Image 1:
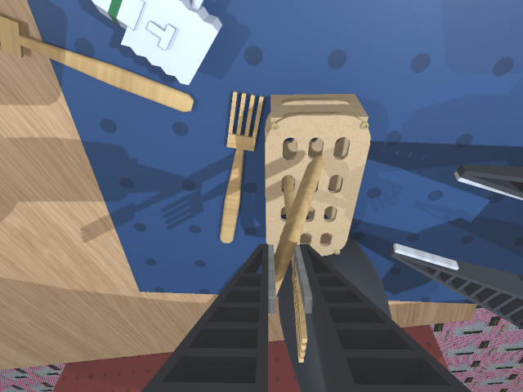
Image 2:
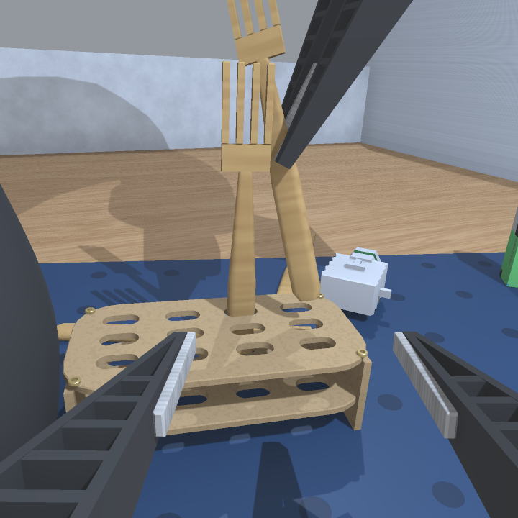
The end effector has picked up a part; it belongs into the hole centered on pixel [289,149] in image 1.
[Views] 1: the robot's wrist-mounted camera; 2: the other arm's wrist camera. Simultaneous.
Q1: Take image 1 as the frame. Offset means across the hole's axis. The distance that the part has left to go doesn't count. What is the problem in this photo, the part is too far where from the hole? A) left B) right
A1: B
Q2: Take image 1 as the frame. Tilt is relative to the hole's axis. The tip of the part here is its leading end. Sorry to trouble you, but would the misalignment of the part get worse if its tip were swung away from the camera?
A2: No
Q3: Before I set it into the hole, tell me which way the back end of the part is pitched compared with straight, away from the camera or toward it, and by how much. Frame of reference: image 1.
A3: Away from the camera by 6°
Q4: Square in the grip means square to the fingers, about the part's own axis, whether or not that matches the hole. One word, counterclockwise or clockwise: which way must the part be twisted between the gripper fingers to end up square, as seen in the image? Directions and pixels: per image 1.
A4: counterclockwise
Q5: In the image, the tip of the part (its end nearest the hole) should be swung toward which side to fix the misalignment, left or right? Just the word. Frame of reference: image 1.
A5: left
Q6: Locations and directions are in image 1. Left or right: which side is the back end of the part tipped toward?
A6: Left
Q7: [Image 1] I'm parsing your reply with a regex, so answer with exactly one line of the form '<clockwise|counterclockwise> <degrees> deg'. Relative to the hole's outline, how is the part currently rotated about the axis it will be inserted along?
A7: clockwise 31 deg
